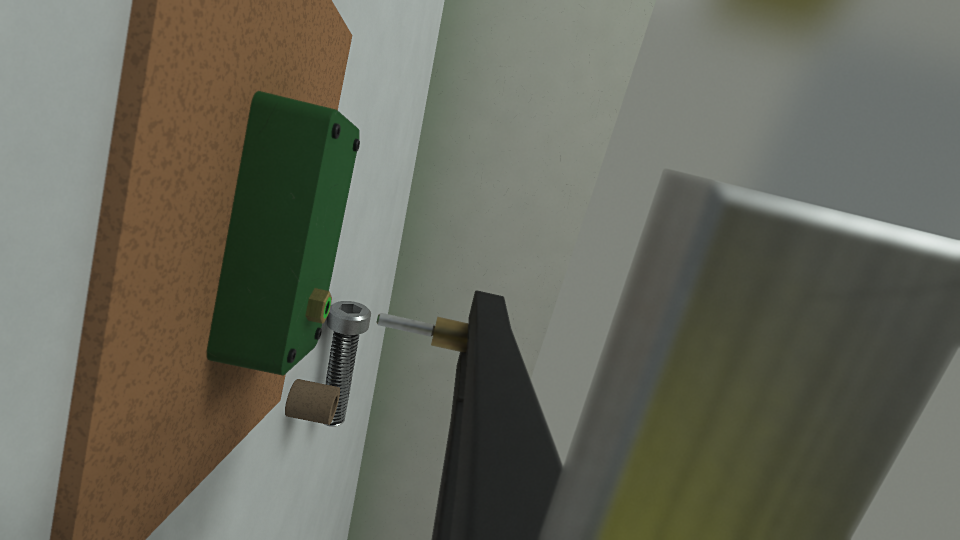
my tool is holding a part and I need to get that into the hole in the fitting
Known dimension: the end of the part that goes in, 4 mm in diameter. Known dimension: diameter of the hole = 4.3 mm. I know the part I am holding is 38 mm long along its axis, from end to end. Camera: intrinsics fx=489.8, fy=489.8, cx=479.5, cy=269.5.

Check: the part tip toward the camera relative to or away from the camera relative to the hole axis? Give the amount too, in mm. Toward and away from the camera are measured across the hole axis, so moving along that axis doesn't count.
0.0 mm
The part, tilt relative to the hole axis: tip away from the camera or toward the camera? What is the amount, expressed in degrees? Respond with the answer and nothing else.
0°
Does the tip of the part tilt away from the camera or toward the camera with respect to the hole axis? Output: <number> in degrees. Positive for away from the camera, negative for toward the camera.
0
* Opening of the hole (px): [327, 307]
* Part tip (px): [377, 318]
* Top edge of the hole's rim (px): [328, 300]
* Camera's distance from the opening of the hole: 16.0 cm
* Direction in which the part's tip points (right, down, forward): [-0.97, -0.22, -0.06]
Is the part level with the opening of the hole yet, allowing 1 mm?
No
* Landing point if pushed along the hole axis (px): [327, 307]
